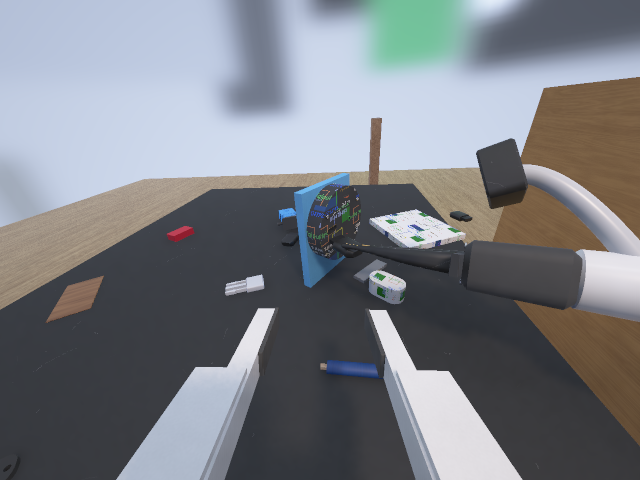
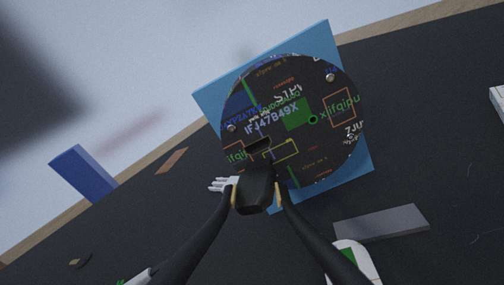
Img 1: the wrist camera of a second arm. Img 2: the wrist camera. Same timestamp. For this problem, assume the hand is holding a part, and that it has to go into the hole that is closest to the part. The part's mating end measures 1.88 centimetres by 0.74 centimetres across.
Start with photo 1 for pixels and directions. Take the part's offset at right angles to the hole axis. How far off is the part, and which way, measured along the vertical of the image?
10.0 mm toward the bottom

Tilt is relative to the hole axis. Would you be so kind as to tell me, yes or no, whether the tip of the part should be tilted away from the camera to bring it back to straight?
No

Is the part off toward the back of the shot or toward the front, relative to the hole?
Toward the back

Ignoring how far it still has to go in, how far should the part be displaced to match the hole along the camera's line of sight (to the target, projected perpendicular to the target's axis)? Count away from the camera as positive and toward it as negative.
-2.1 mm

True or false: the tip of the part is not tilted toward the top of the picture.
False

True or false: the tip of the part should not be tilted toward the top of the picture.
True

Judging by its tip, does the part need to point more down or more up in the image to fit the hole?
down
